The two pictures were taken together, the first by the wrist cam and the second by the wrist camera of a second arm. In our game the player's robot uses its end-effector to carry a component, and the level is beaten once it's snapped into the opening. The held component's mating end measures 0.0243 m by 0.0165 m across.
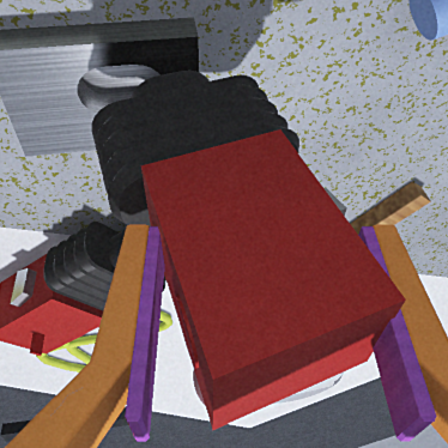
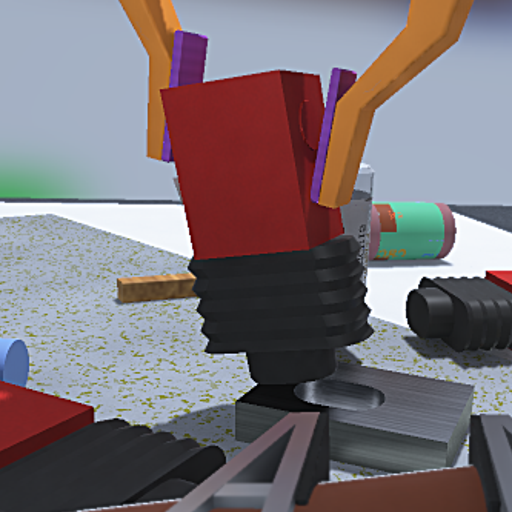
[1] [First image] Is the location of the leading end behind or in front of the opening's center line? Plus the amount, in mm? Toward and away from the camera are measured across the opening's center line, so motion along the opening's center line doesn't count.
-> Behind, 0.2 mm
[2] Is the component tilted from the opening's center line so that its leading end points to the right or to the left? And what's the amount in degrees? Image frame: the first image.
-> Left, 13°
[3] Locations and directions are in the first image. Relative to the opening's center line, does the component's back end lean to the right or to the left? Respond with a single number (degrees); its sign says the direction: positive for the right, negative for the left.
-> 13
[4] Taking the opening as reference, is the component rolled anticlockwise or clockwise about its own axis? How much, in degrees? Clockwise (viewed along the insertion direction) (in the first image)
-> 0°
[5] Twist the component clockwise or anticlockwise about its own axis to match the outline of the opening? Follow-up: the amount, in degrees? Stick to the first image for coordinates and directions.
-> 0°
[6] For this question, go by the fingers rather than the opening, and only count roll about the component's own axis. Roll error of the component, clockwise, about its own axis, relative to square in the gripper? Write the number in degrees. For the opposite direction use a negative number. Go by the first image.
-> 0
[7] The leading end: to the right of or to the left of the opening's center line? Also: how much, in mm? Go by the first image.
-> Right, 13.5 mm
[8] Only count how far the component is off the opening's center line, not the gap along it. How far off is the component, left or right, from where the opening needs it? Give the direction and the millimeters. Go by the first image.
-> 13.5 mm right
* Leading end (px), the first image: (170, 96)
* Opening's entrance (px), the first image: (122, 90)
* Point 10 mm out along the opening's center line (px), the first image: (121, 113)
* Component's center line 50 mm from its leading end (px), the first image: (240, 238)
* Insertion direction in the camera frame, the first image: [-0.13, -0.66, 0.74]
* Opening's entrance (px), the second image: (339, 393)
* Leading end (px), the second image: (294, 373)
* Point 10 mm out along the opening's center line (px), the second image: (341, 358)
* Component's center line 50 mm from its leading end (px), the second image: (261, 187)
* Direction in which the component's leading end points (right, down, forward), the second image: [0.13, 0.96, 0.24]
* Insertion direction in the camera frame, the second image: [-0.09, 0.95, 0.29]
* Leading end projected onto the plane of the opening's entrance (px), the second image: (294, 383)
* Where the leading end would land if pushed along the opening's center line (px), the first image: (169, 90)
